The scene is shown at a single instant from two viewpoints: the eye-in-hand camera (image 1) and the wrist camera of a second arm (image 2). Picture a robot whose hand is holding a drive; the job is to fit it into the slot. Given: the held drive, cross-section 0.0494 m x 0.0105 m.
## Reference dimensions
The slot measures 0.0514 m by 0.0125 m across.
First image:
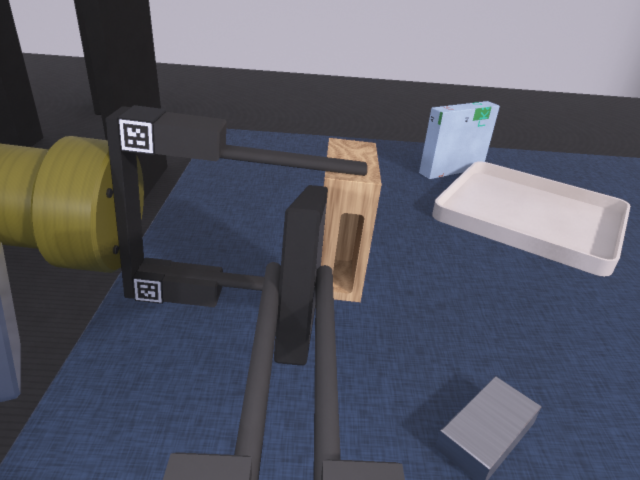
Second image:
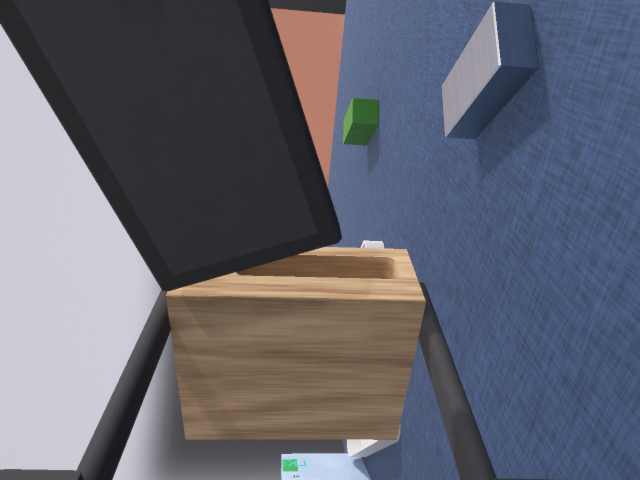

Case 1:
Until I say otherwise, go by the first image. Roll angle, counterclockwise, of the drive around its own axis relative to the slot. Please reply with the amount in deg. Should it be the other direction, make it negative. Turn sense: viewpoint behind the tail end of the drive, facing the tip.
1
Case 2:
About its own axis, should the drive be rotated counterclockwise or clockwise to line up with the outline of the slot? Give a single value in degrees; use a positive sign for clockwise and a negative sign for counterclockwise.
1
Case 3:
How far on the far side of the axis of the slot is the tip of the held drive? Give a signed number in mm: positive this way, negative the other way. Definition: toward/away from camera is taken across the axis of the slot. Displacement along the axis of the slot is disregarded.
-20
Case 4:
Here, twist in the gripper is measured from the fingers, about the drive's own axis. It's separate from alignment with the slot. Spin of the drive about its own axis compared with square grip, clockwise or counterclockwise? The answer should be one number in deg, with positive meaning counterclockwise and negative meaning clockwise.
-1
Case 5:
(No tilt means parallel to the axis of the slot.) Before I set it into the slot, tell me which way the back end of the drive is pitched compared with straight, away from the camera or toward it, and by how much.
Toward the camera by 20°
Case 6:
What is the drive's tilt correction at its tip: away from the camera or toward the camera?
The tip needs 20° toward the camera.
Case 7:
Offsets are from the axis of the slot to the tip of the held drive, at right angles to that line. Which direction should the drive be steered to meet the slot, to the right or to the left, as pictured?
It should be steered to the right.
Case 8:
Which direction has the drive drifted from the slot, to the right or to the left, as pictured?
It has drifted to the left.
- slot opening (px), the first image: x=346, y=255
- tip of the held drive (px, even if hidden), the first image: x=313, y=234
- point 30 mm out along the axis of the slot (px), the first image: x=346, y=287
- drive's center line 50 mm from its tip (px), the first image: x=306, y=256
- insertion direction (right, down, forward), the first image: [0.05, -0.50, 0.86]
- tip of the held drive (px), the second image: x=252, y=258
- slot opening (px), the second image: x=317, y=265
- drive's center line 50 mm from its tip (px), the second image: x=168, y=73
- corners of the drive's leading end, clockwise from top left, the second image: x=172, y=272, x=336, y=225, x=339, y=242, x=166, y=291
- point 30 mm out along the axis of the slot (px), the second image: x=323, y=179
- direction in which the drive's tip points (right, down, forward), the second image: [0.28, 0.80, 0.52]
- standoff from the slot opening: 15 mm
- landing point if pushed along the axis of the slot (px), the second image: x=253, y=302
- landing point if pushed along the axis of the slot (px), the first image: x=315, y=220
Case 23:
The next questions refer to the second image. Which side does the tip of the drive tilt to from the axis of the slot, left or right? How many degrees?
right, 20°
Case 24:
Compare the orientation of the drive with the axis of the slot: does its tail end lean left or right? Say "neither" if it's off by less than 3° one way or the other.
left
